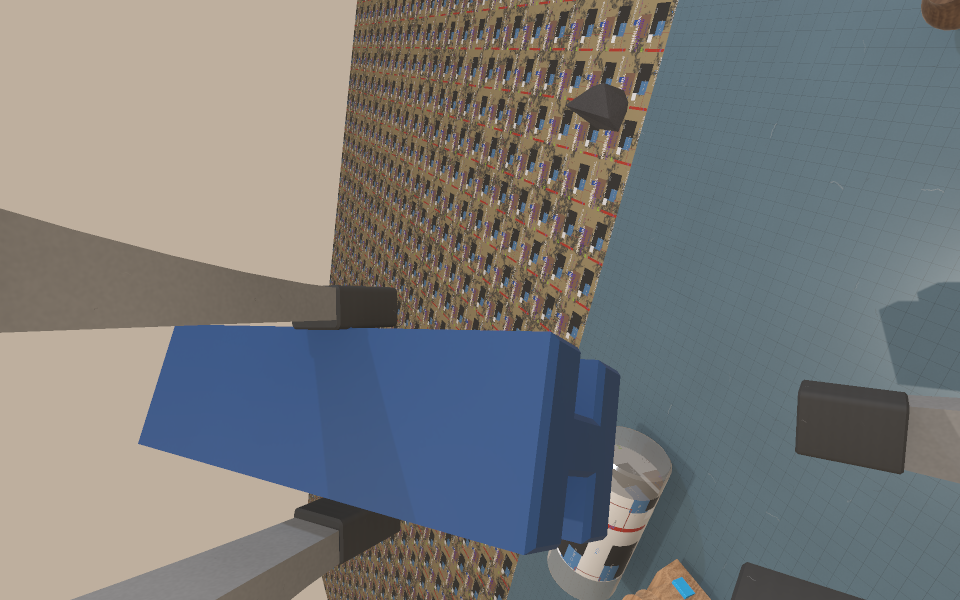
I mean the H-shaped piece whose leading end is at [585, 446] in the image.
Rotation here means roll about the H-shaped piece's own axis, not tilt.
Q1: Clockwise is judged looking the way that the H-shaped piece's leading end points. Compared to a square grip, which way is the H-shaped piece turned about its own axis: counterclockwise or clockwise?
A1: counterclockwise

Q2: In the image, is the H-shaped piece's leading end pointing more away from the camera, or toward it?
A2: toward

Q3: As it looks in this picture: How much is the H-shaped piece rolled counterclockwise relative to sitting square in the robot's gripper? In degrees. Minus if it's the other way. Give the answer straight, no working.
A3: -17

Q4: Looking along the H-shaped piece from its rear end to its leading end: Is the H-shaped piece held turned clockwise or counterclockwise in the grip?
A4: counterclockwise
